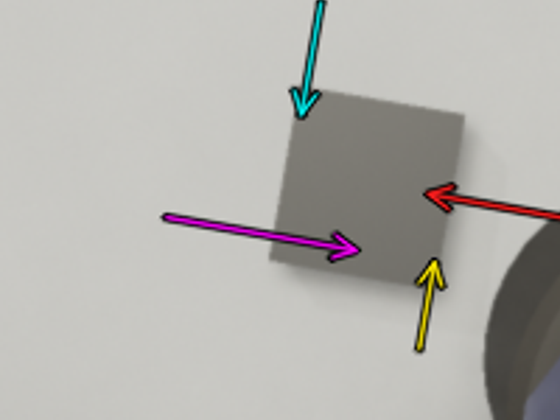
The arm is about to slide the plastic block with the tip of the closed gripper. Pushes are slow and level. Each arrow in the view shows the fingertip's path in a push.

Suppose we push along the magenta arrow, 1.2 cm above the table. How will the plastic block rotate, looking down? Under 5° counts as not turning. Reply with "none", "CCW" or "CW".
CCW
